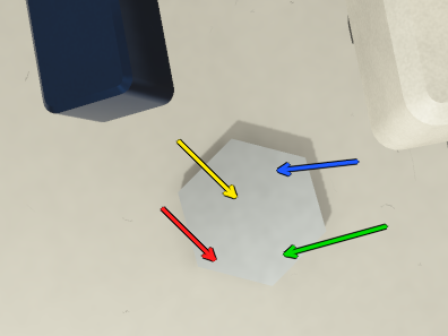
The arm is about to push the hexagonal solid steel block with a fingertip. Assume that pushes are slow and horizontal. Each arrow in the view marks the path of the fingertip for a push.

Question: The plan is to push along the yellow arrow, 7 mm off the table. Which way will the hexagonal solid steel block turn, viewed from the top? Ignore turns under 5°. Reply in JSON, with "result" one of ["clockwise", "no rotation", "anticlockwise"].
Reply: {"result": "no rotation"}
